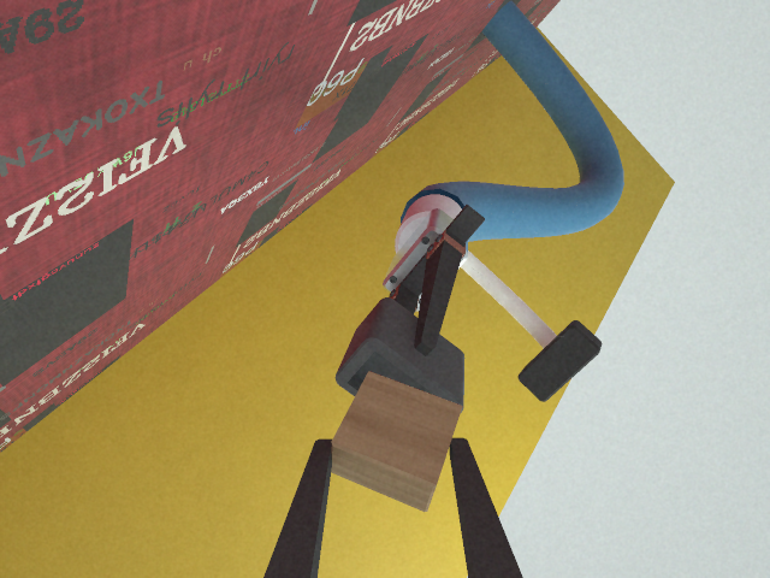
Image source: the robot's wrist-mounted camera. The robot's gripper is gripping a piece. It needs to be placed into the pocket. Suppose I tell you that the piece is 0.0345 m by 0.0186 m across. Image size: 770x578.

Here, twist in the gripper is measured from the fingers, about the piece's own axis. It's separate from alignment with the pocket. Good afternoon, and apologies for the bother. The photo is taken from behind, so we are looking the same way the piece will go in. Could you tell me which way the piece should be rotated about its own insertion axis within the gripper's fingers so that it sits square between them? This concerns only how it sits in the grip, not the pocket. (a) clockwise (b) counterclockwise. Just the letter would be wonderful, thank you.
b
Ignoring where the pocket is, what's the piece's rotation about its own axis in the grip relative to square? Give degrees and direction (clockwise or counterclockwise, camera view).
7° clockwise
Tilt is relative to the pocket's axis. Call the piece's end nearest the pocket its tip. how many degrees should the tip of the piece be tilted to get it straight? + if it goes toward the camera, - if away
-20°
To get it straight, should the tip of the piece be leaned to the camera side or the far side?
Lean it 20° to the far side.
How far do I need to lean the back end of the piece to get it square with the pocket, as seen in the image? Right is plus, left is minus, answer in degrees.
10°
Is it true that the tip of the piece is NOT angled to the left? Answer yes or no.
yes
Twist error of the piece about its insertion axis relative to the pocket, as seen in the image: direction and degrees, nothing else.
counterclockwise 26°
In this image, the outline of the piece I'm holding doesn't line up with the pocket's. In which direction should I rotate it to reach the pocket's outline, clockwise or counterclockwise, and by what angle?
Clockwise, 26°.
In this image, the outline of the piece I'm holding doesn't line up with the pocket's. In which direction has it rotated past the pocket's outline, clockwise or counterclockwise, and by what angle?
Counterclockwise, 26°.
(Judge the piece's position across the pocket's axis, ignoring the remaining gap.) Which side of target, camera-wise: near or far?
Near.
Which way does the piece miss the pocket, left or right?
right
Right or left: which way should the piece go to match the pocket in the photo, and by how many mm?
Left, 6.5 mm
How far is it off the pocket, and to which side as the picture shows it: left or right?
6.5 mm to the right
